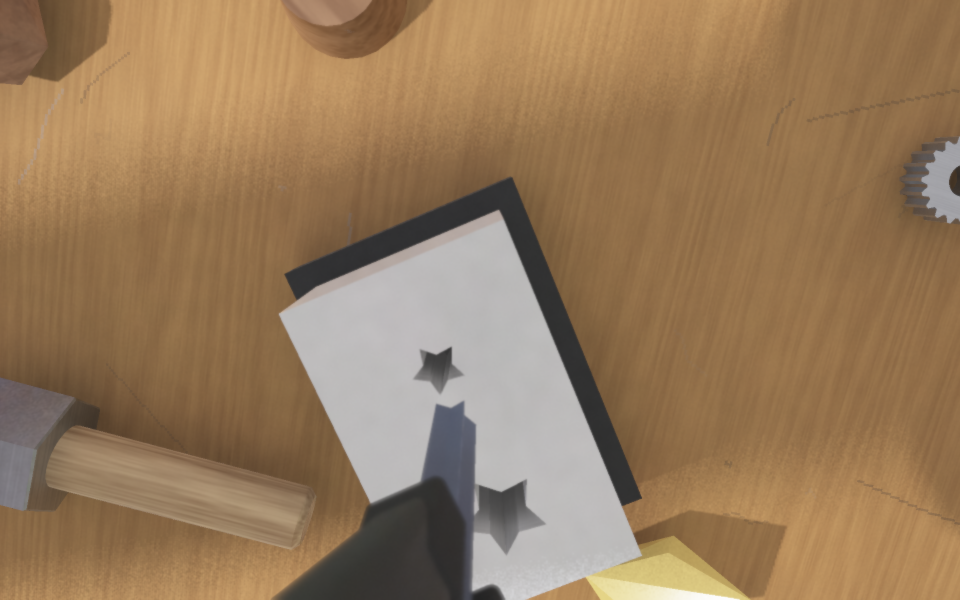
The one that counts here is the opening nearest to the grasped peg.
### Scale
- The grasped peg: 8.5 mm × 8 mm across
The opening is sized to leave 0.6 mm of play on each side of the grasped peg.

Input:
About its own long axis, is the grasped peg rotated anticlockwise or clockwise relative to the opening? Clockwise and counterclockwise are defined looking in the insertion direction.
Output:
Anticlockwise
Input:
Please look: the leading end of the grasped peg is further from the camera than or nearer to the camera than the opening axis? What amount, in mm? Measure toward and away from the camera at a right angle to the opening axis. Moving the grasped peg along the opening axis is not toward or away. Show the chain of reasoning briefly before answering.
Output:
Leading end at (452,419), opening at (437,369)
Gap along the axis ≈ 12.0 mm
Pushed straight in, it lands at (455,398)
Its miss has a component of 26.1 px further from the camera
Scale that way ≈ 4.74 px/mm
Offset = 26.1 / 4.74 = 5.5 mm
=> 5.5 mm further
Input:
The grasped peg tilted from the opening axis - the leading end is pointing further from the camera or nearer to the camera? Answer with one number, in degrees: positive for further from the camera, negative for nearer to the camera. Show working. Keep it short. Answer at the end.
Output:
If it were straight, the grasped peg would be seen about 21° from end-on
It's seen about 21° from end-on
Its back end leans 21 - 21 = 0°
=> 0
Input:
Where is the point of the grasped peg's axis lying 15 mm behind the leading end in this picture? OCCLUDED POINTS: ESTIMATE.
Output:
(448,452)
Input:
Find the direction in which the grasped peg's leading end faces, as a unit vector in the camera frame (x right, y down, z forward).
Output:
[0.00, -0.19, 0.98]
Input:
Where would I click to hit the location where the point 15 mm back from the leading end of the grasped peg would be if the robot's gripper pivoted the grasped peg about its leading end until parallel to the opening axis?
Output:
(449,452)
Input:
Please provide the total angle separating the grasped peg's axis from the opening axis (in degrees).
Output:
0
